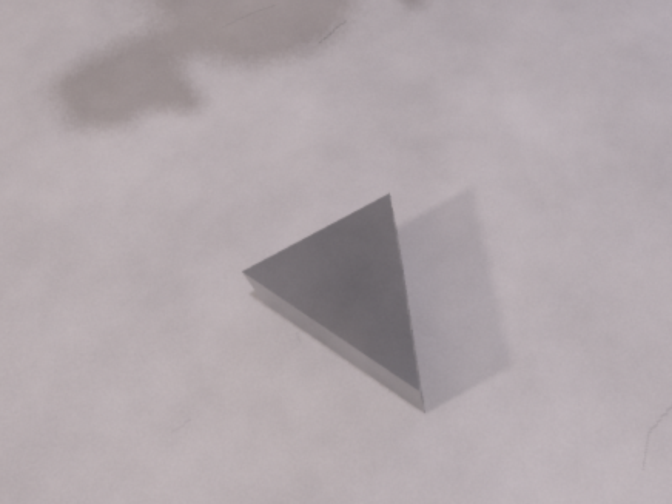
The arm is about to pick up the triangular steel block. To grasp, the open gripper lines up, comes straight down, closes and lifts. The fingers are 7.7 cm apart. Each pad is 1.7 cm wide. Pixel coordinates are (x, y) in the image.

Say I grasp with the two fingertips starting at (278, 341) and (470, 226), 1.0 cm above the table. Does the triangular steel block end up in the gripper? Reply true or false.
true
